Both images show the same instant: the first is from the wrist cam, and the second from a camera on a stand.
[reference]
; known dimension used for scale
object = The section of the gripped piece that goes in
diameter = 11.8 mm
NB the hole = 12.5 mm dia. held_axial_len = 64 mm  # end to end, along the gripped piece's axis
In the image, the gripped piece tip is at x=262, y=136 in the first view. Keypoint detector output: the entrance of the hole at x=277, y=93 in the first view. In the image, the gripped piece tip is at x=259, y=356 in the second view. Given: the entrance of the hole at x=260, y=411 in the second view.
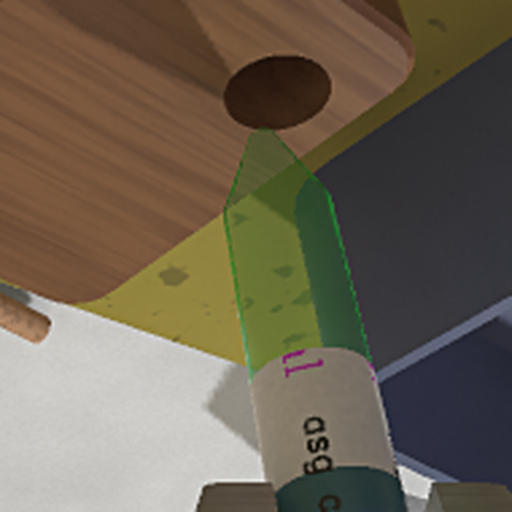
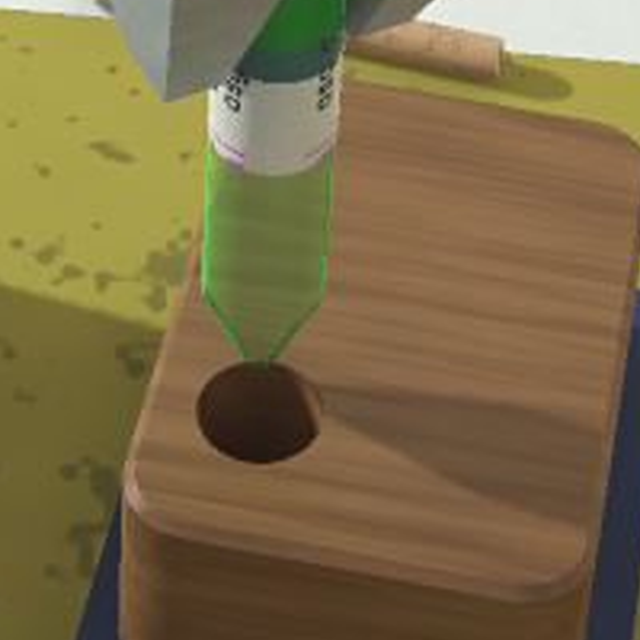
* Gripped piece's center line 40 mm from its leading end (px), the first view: x=329, y=468
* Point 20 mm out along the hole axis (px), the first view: x=309, y=235
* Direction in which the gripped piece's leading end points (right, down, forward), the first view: [-0.07, -0.66, 0.75]
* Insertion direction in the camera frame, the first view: [-0.07, -0.66, 0.75]
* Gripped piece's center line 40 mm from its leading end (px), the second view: x=276, y=59
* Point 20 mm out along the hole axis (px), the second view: x=268, y=269
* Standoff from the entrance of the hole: 3.0 mm
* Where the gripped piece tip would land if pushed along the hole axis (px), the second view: x=258, y=377
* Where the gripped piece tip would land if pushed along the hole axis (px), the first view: x=258, y=117

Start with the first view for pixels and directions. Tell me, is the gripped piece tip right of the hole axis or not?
No

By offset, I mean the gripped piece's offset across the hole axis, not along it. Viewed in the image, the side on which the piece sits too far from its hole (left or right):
Left

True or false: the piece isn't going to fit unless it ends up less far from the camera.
True

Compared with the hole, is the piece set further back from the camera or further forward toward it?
Further back

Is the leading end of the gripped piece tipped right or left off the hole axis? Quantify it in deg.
0 deg
